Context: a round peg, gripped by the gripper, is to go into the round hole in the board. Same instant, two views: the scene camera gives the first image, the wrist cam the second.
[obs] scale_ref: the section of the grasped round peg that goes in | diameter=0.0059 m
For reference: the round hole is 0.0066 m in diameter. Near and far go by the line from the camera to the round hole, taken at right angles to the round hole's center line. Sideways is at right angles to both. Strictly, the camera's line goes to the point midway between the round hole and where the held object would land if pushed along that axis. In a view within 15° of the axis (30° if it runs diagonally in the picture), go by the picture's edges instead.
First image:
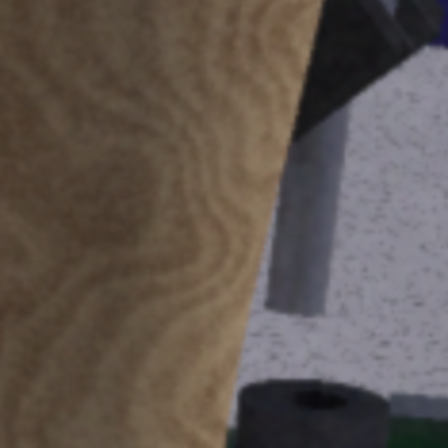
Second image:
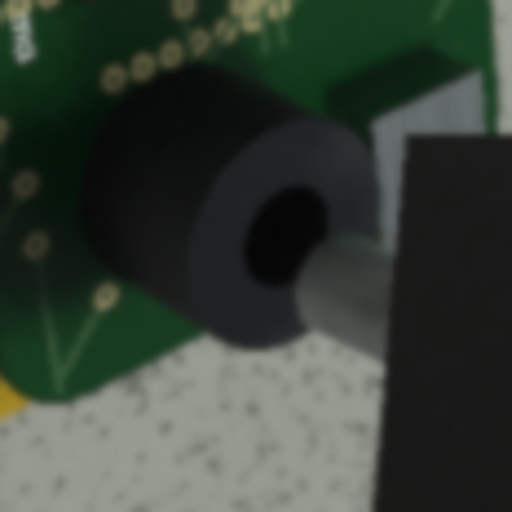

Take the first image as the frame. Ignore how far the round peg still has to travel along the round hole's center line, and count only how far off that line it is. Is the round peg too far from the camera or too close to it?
Too far from the camera, by 1.6 mm.

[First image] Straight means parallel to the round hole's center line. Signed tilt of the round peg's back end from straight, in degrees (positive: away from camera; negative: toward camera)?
+3.8°

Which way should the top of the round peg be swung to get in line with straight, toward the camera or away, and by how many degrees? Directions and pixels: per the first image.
Toward the camera, 3.8°

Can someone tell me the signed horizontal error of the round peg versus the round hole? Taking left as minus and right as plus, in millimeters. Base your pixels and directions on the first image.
-2.7 mm

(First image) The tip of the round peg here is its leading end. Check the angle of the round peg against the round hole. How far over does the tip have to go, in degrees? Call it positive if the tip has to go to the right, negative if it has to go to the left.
+1.9°
